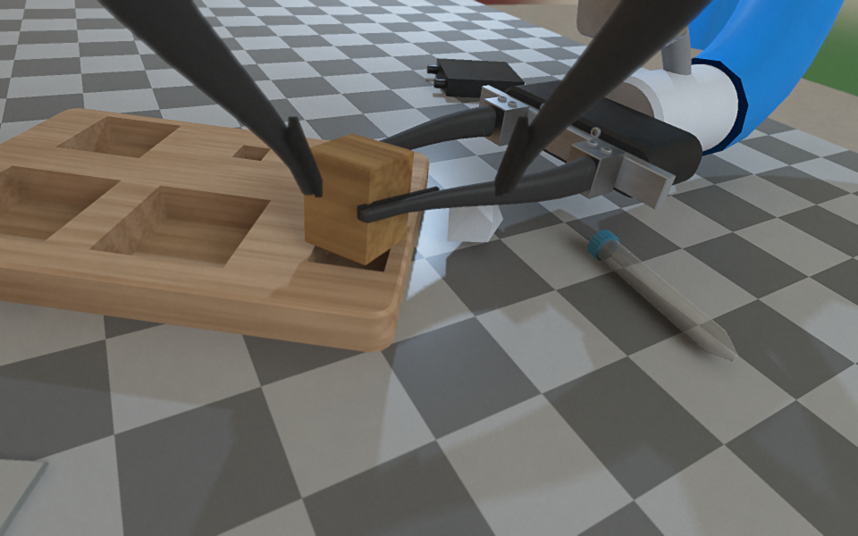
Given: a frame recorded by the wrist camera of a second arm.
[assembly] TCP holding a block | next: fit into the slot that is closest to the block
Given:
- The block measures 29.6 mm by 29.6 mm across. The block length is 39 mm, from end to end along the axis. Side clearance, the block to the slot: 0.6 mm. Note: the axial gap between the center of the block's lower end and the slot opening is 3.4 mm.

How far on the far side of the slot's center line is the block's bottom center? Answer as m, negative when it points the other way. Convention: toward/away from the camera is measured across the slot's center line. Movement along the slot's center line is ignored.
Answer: -0.0019
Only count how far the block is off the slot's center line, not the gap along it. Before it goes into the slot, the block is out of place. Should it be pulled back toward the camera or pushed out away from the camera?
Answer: Pushed out
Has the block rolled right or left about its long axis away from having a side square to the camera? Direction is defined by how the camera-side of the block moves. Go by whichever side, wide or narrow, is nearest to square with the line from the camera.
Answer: Left
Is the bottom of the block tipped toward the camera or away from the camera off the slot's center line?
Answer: Toward
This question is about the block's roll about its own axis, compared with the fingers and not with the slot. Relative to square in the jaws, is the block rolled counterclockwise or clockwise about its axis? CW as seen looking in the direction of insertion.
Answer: Counterclockwise
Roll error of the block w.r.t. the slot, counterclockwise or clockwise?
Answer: Clockwise
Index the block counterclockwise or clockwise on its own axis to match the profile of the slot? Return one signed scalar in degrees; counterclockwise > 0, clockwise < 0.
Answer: 24
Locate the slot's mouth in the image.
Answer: [354, 244]
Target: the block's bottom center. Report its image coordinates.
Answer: [356, 240]
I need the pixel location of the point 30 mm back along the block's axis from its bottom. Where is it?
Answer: [359, 171]
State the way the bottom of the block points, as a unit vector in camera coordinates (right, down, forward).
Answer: [-0.11, 0.85, 0.51]
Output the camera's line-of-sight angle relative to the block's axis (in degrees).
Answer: 62°
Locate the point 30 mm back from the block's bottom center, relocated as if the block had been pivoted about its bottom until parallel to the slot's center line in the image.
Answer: [357, 175]
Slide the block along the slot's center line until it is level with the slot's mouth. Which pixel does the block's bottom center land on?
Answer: [356, 247]
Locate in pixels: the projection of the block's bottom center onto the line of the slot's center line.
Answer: [354, 238]
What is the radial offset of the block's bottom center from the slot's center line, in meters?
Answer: 0.0022 m
